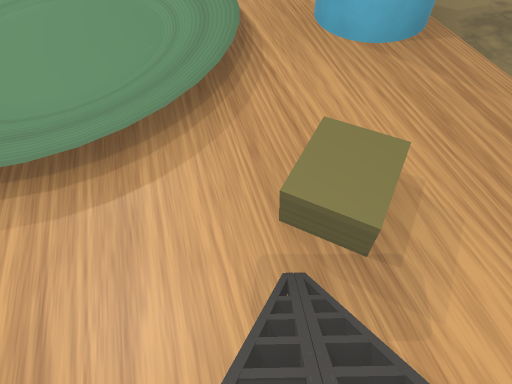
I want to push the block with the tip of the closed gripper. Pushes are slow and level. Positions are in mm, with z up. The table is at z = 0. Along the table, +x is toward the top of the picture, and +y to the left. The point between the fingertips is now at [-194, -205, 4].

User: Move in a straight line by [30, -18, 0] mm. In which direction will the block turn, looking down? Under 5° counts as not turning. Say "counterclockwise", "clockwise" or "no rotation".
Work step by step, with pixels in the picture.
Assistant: The push goes from [293, 278] to [330, 212].
In the picture, it goes mostly up.
The center of mass is at [343, 182]. Projected to the push's height, it's at [341, 191].
The push's line passes through the center of mass.
Pushing up, through the center of mass, slides it with almost no turn.
Answer: no rotation

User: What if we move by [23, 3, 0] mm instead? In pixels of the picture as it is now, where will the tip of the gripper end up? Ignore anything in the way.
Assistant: [282, 226]
